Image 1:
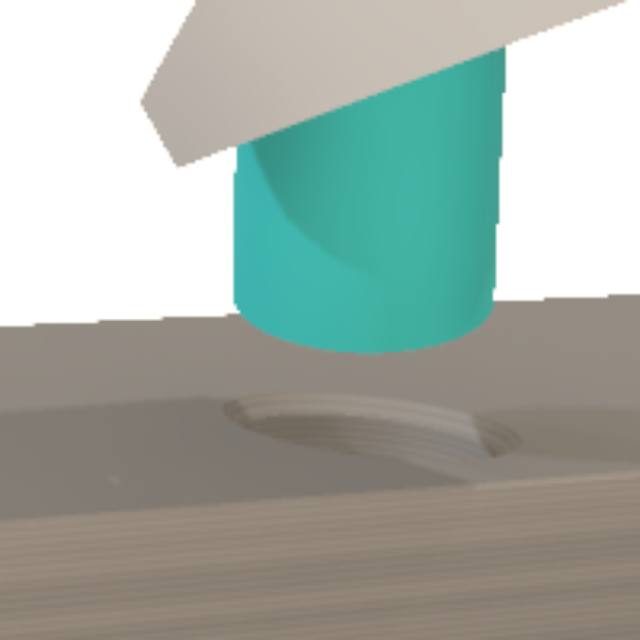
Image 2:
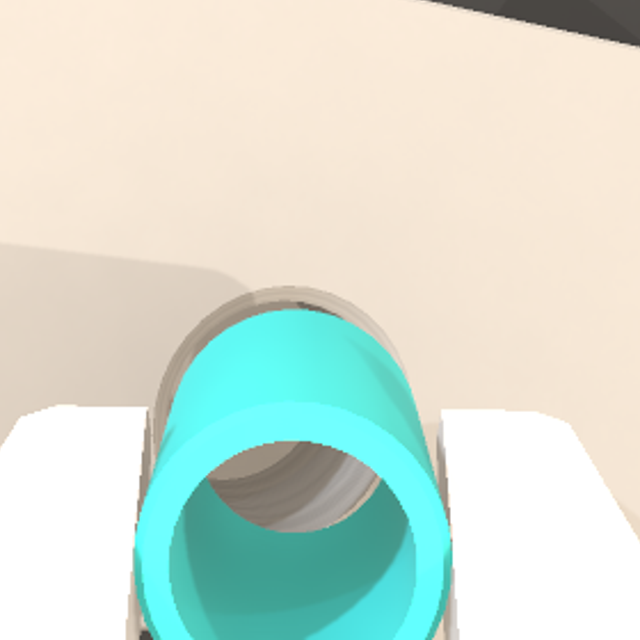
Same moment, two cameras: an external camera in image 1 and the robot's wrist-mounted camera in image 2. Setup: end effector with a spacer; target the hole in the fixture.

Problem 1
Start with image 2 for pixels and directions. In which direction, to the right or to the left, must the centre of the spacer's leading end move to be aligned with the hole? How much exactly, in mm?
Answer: Right, 1.6 mm
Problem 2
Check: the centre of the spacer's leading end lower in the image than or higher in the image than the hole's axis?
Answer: Higher
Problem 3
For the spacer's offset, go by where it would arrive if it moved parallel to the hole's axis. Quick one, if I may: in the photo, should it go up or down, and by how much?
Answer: Down, 0.9 mm
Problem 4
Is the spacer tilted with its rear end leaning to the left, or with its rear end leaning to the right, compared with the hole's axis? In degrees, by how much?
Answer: Left, 14 degrees
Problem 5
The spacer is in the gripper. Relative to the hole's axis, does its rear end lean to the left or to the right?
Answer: Left
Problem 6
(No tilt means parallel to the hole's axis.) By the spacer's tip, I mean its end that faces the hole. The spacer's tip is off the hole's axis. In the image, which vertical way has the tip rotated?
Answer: Up
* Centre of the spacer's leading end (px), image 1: [363, 296]
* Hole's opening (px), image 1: [372, 425]
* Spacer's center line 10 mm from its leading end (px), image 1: [367, 157]
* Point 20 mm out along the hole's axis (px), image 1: [407, 130]
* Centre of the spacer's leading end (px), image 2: [294, 435]
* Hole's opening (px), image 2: [286, 422]
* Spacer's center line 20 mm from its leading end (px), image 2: [293, 541]
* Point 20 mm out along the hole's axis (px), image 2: [363, 483]
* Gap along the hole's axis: 8.8 mm
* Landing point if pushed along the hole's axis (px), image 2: [265, 411]
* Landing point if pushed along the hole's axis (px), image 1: [348, 425]
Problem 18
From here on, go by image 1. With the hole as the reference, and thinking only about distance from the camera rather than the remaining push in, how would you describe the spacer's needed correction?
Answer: Further from the camera
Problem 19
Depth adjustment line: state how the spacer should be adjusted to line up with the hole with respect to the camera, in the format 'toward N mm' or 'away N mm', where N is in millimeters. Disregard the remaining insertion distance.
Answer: away 0.8 mm
